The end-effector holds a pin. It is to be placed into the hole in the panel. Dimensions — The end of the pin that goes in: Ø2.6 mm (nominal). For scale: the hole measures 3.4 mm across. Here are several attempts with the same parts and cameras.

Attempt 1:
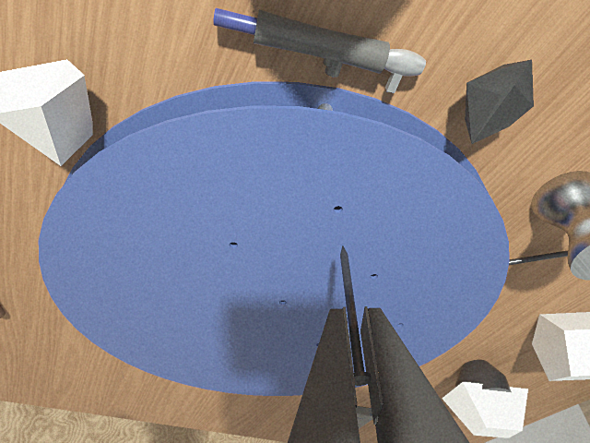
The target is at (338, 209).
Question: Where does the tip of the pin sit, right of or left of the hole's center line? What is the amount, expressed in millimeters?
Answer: 0.0 mm
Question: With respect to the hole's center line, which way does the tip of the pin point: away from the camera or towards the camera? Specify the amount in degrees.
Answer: 0°
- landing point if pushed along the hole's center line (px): (338, 209)

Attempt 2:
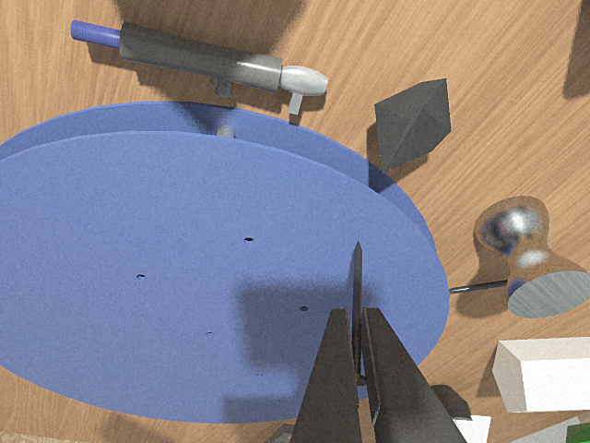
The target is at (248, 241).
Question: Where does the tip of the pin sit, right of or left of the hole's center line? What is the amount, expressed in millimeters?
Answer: 34.8 mm right
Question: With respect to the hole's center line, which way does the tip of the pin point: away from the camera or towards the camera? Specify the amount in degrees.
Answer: 5° towards
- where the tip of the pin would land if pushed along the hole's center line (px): (358, 240)

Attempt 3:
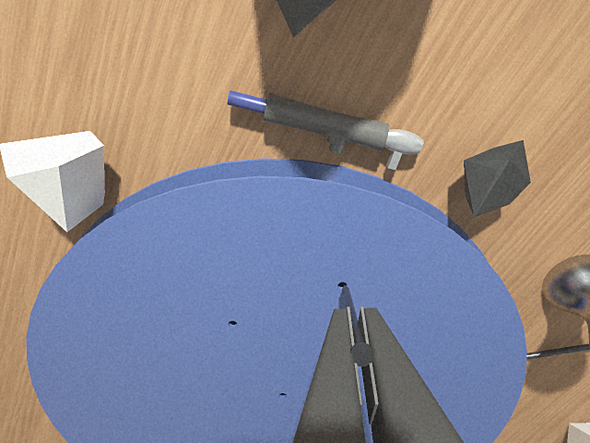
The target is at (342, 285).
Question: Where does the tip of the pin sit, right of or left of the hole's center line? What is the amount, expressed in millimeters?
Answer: 0.7 mm right
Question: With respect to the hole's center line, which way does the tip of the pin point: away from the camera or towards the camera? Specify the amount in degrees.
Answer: 17° away
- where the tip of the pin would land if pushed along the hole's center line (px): (344, 283)

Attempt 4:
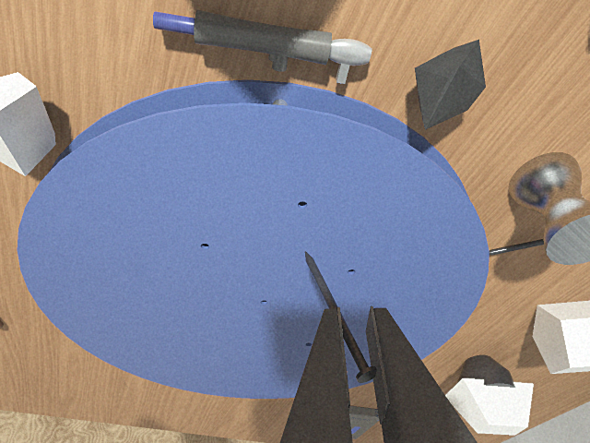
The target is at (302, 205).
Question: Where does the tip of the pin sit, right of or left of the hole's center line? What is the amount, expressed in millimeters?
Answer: 0.3 mm right
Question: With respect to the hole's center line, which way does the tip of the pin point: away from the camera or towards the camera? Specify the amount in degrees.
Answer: 0°
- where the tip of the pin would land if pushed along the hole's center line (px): (303, 210)

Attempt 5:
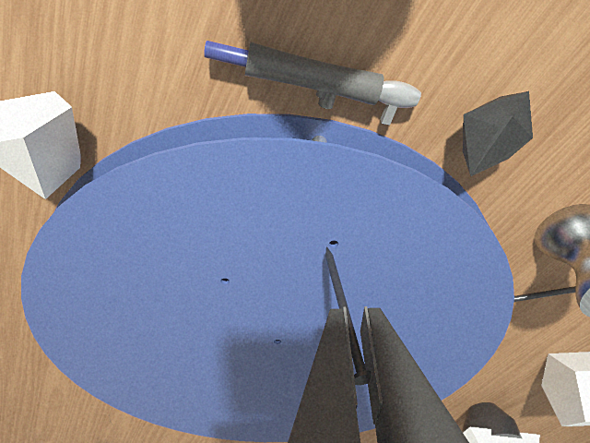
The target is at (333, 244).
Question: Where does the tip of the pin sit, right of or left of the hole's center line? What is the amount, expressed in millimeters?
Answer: 2.4 mm left
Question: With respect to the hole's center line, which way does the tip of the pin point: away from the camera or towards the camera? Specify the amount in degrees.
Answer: 5° towards
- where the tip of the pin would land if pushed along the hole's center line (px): (325, 235)
